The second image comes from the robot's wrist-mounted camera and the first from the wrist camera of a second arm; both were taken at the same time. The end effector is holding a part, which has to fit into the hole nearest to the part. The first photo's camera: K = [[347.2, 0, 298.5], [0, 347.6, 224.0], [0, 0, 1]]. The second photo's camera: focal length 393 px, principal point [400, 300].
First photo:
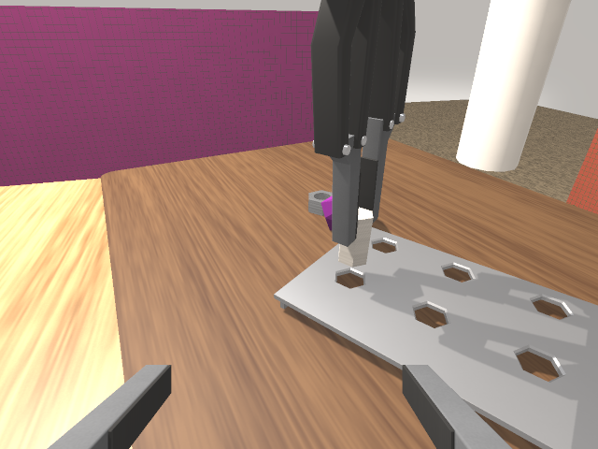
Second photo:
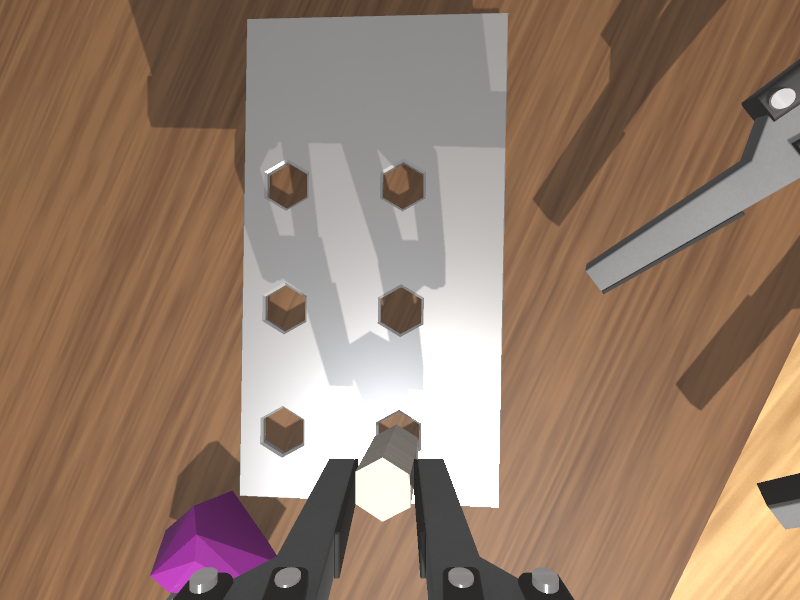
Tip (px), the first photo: [352, 258]
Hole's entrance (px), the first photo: [350, 277]
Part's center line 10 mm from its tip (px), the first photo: [353, 244]
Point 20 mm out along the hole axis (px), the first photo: [352, 252]
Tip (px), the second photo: [396, 449]
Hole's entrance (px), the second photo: [398, 436]
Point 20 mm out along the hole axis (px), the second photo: [395, 454]
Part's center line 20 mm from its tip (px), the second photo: [388, 472]
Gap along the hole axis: 15.0 mm
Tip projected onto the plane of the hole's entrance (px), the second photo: [398, 436]
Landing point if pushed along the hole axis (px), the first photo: [350, 277]
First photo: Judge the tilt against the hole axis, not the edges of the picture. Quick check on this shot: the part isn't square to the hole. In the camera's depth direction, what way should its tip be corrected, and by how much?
Away from the camera, 4°
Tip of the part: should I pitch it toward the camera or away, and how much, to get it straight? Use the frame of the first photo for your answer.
Away, 4°
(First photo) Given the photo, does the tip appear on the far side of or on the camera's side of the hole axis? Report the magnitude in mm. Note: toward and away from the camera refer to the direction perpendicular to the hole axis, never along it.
0.1 mm to the camera's side
